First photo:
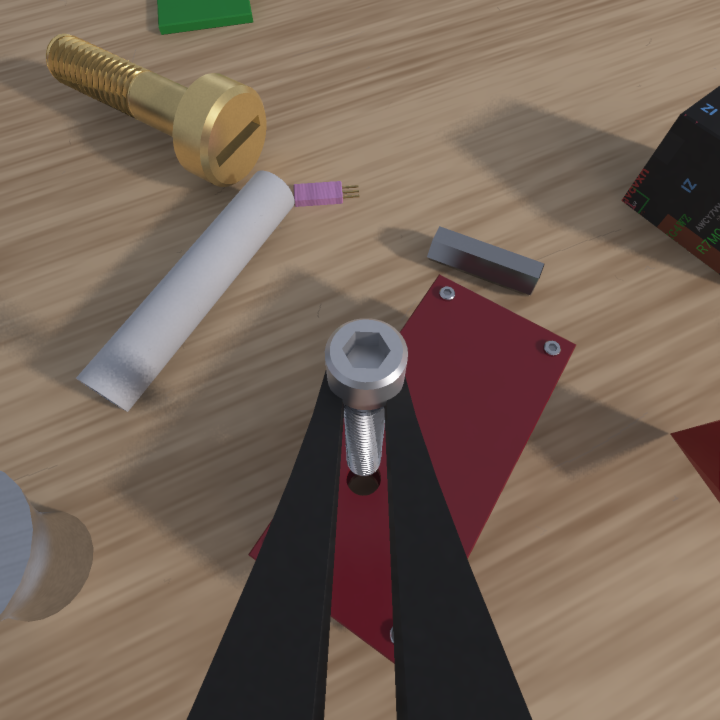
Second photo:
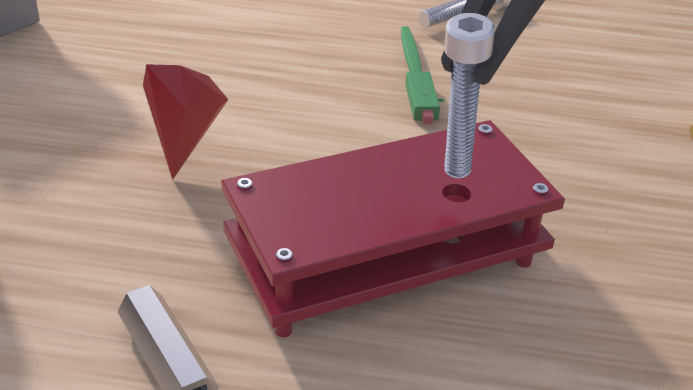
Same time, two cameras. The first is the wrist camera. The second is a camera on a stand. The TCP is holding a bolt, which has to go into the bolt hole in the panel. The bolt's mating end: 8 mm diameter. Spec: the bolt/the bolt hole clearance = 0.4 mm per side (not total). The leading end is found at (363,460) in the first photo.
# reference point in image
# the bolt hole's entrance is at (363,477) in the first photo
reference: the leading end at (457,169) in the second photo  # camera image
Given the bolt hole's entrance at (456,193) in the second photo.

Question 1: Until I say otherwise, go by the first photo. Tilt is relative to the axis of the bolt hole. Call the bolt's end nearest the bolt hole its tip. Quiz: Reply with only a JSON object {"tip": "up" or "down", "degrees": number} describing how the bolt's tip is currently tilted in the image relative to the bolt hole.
{"tip": "down", "degrees": 6}
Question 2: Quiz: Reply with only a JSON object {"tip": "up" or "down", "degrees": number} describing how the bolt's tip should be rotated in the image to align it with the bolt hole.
{"tip": "up", "degrees": 6}
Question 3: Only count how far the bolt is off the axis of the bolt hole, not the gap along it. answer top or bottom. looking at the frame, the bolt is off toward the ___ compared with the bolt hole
top
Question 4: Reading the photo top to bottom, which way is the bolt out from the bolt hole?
Toward the top
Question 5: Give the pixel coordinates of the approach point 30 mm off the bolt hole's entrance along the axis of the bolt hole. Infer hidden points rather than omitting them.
(363,448)
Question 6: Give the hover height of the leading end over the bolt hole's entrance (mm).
10 mm
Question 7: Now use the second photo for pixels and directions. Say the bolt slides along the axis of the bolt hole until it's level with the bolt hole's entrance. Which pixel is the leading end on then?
(453,196)
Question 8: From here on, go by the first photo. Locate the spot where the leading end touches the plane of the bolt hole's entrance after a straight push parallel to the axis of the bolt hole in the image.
(363,469)
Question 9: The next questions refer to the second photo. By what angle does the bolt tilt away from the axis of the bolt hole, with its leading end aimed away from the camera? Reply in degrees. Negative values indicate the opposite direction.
6
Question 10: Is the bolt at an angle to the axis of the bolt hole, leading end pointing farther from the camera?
Yes
